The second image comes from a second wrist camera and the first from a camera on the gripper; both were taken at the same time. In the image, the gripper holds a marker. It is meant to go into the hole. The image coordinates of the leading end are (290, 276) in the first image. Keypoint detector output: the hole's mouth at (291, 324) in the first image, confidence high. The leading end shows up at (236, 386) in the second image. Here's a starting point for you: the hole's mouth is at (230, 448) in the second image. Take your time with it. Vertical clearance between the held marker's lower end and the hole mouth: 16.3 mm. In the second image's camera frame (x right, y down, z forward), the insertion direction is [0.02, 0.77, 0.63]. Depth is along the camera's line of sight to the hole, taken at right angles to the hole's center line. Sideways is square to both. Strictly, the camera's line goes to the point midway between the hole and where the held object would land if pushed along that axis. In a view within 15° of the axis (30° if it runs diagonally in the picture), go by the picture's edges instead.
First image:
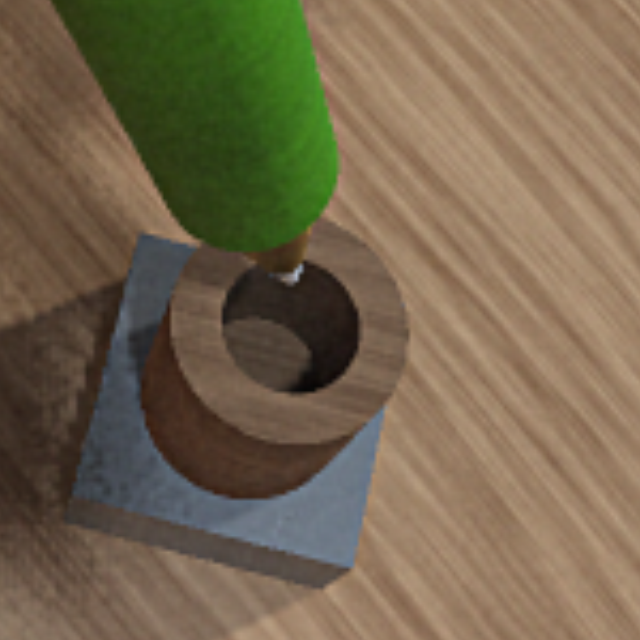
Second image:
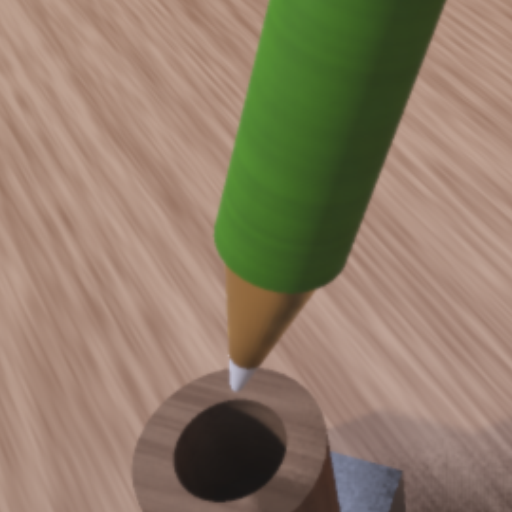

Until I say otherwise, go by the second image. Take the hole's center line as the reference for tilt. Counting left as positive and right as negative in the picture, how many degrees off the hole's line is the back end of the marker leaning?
-18°
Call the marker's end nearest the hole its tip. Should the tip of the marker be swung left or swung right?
It should be swung right.
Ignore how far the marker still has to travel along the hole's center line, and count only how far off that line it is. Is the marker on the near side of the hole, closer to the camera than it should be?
Yes
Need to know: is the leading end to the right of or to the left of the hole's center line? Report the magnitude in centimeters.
right, 0.32 cm
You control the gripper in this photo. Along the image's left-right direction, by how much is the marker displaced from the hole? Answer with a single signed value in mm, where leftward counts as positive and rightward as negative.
-3.2 mm
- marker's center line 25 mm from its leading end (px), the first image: (258, 192)
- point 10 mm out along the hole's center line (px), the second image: (219, 411)
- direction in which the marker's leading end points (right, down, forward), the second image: [-0.31, 0.74, 0.59]
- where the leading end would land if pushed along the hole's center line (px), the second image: (253, 448)
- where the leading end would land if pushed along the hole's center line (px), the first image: (262, 324)
